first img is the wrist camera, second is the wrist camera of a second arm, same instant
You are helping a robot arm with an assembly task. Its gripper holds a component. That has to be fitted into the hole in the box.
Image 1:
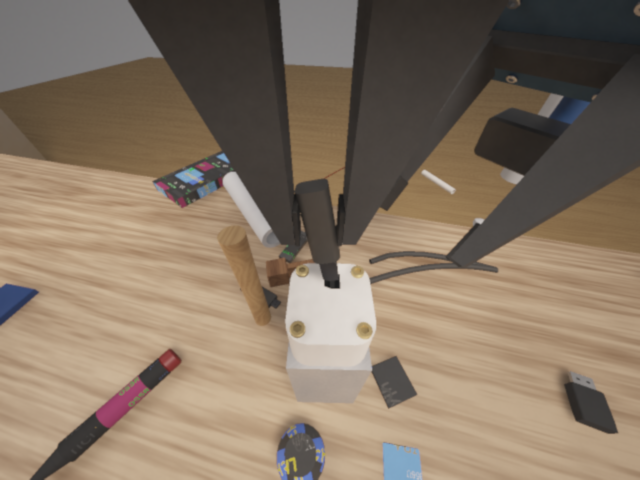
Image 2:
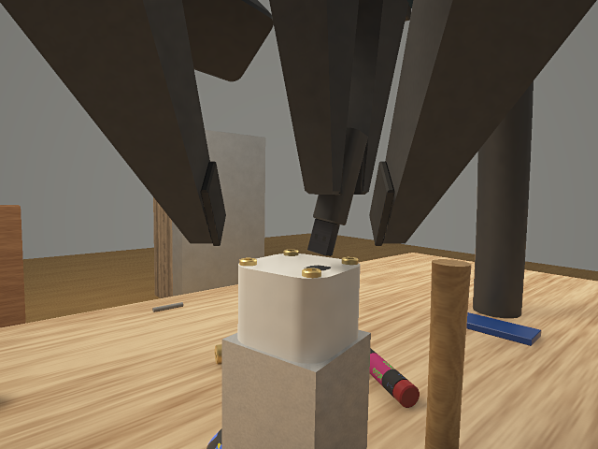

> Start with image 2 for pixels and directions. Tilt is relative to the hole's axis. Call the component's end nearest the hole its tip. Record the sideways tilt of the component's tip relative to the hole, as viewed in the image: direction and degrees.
Left, 13°

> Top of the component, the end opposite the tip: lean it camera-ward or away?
Camera-ward

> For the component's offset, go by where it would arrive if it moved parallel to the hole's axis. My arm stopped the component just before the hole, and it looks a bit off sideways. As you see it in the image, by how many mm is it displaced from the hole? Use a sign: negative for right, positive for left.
-1 mm
